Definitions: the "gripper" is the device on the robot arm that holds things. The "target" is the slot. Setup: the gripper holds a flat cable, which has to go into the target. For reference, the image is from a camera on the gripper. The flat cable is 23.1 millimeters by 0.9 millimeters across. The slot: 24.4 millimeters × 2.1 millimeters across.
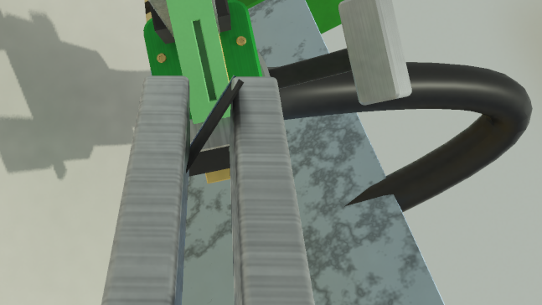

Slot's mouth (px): [204, 61]
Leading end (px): [212, 110]
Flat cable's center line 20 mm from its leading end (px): [213, 117]
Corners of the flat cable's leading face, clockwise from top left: [233, 75], [235, 77], [192, 145], [189, 143]
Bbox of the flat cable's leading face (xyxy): [189, 75, 235, 145]
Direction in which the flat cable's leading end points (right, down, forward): [0.01, -0.09, 1.00]
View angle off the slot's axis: 3°

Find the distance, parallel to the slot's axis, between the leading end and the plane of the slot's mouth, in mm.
Hard to tell when looking along the axis: probably 0 to 19 mm. A side view would settle it.
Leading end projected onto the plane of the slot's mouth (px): [213, 105]
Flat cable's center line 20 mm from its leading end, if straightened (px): [212, 121]

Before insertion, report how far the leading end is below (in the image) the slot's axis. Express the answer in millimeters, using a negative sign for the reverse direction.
13.3

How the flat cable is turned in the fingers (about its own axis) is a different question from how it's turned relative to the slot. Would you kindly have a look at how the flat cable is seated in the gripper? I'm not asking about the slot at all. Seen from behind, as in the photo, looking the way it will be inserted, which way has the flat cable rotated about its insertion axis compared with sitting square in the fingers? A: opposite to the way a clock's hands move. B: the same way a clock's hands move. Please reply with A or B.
B

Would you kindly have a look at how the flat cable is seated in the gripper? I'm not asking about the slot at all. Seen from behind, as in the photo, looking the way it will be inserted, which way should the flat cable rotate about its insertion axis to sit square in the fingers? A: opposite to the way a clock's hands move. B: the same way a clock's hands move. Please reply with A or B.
A

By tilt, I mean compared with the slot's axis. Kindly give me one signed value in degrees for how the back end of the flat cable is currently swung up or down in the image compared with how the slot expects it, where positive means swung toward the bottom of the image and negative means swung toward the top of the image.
-3°

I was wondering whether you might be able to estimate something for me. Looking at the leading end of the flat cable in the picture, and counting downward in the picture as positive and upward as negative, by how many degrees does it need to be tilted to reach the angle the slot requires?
-3°

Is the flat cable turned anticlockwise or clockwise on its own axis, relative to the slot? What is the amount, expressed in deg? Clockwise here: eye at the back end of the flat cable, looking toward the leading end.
44° clockwise

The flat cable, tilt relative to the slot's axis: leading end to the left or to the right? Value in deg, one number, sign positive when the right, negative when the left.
0
